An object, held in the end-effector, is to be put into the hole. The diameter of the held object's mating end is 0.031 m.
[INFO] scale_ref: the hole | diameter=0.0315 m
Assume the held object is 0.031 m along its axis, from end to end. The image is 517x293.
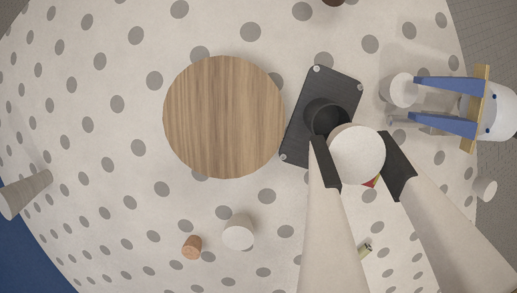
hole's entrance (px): (332, 124)
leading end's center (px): (345, 142)
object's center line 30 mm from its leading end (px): (356, 156)
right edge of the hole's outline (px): (350, 124)
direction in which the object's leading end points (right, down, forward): [0.07, -0.22, 0.97]
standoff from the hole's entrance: 39.5 mm
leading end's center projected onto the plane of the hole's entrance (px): (329, 128)
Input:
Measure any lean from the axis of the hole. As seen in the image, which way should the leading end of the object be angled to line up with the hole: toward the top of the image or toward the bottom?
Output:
top
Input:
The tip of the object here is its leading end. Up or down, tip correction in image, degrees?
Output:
Up 2.3°
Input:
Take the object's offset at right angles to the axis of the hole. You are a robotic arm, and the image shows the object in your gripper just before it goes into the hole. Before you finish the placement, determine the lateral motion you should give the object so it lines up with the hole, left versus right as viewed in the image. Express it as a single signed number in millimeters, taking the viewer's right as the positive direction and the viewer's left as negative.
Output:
+2.2 mm
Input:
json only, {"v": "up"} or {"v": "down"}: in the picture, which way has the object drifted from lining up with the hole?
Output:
{"v": "down"}
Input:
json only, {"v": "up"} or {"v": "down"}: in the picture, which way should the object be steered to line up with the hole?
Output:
{"v": "up"}
